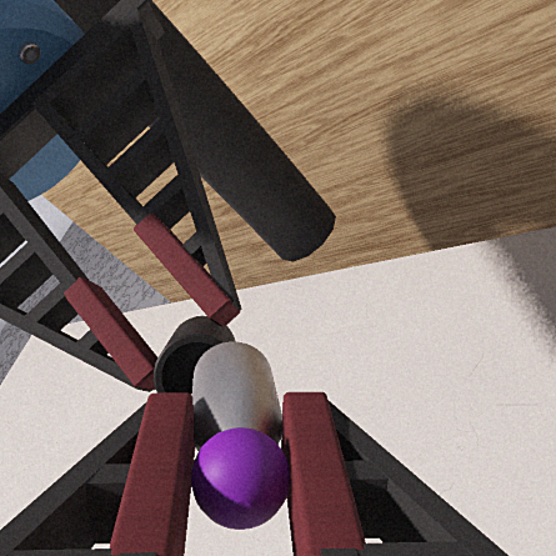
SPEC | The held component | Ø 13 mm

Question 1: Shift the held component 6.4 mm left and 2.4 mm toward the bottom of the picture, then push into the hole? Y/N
No. Tilt the held component's back end 11.5 deg toward the top of the picture, pivoting on its leading end. Then make that move, and push it straight in.

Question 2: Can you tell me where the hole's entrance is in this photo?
x=197, y=377

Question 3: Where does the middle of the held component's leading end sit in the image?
x=233, y=377

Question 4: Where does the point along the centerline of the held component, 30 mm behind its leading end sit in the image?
x=240, y=478

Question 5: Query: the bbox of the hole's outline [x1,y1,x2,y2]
[161, 342, 232, 411]

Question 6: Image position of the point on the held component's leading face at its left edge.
x=196, y=378

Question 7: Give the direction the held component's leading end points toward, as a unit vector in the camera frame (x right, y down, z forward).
[-0.08, -0.33, 0.94]

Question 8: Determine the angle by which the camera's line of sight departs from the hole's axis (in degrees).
11.9 deg

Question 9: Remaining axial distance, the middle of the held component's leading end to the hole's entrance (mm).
Unclear when looking along the axis: about 4 to 16 mm. A look from the side would settle it.

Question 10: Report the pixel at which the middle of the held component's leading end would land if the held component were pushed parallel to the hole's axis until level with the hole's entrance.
x=231, y=363

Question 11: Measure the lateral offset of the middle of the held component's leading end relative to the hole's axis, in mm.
6.9 mm
